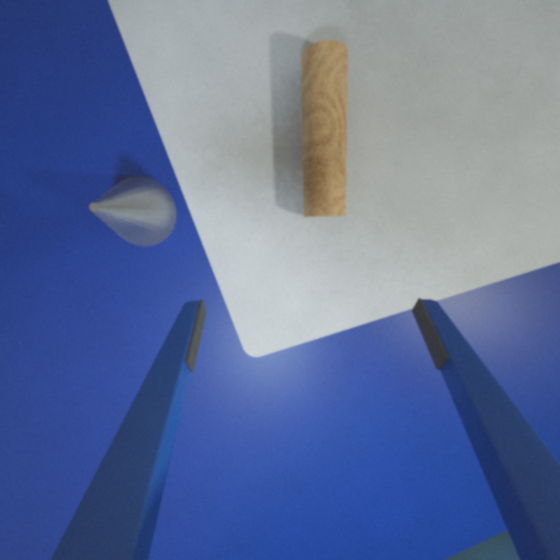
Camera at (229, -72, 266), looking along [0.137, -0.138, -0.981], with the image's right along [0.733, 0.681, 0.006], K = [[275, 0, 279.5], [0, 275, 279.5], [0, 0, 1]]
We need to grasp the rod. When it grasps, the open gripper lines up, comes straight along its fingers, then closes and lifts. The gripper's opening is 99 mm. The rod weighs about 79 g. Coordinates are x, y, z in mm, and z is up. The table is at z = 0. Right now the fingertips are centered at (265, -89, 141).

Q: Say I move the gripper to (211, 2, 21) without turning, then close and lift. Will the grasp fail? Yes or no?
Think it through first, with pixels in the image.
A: Open fingertips: (263, 143) and (382, 142)
Their height above the table: 21 mm
Way in: clear.
The fingers overlap it by 23 mm from their tips.
Width at the pads: 36 mm
Once gripped, the pads press on it head-on.
Weight: about 79 g
Center of mass: (324, 140)
The pads can hold that.
Answer: No
